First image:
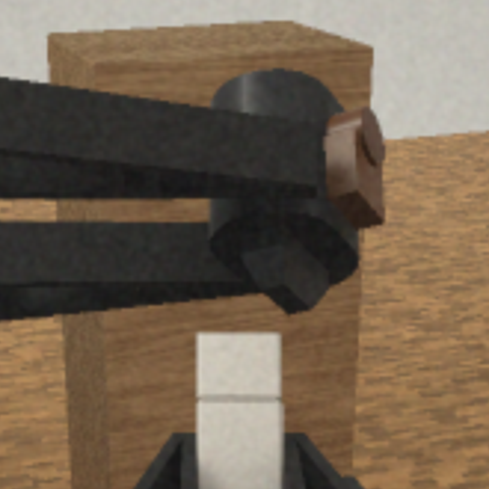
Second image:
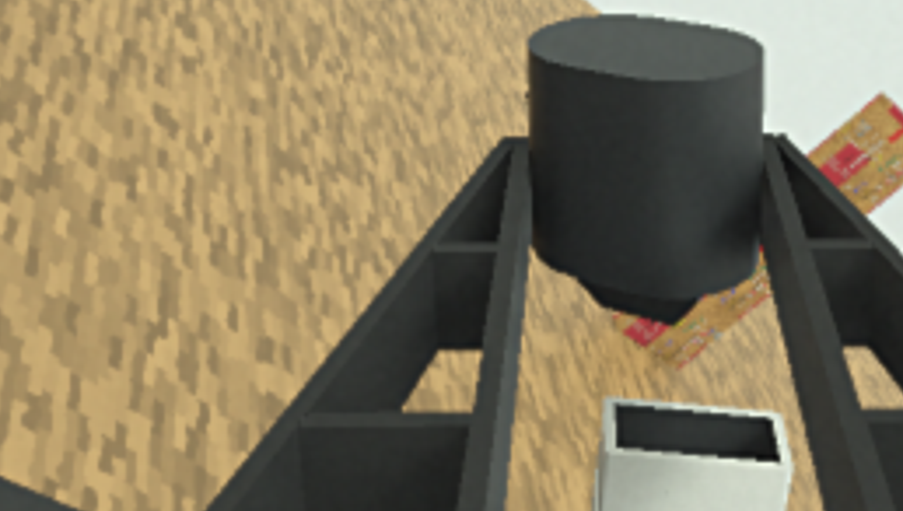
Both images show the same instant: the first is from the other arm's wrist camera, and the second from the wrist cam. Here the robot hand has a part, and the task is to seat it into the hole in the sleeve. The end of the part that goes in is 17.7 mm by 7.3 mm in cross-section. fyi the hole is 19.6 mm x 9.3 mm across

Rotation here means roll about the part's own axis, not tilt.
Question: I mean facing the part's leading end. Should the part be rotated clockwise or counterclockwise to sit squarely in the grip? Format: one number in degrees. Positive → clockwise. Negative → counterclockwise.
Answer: 29

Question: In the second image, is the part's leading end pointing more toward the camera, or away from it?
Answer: away

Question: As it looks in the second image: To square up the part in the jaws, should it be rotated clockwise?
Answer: no

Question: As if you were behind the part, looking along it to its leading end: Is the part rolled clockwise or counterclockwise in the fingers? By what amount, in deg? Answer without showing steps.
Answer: 29 degrees clockwise
